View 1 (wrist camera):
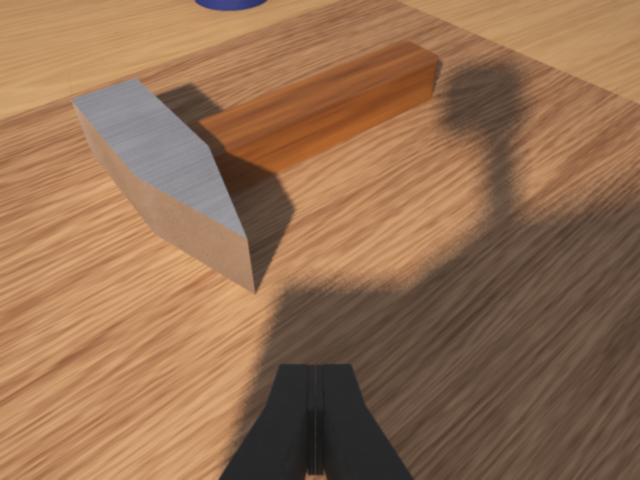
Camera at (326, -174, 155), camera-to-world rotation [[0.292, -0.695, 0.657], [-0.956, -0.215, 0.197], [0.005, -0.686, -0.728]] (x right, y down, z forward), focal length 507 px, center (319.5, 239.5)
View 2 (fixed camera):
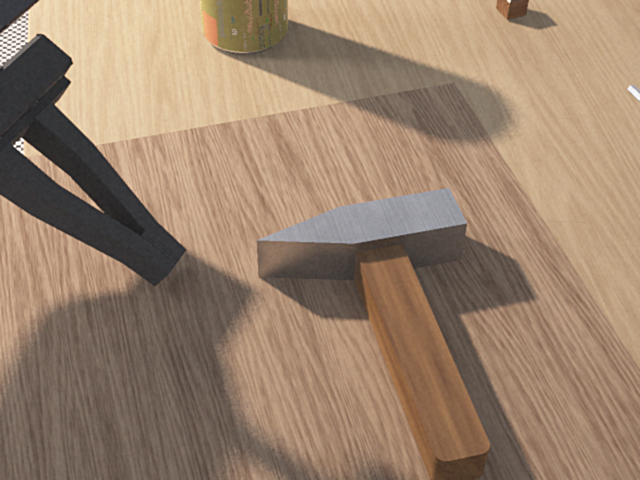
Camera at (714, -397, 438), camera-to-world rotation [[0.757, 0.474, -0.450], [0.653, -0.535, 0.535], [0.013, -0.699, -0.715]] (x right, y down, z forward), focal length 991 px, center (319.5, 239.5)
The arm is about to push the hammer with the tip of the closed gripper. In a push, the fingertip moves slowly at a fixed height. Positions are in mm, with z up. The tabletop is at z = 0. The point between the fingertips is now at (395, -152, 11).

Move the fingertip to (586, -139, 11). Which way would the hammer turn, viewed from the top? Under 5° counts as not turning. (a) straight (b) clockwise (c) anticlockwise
c

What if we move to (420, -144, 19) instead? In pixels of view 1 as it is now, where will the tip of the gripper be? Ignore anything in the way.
(316, 306)

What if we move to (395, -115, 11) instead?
(205, 361)
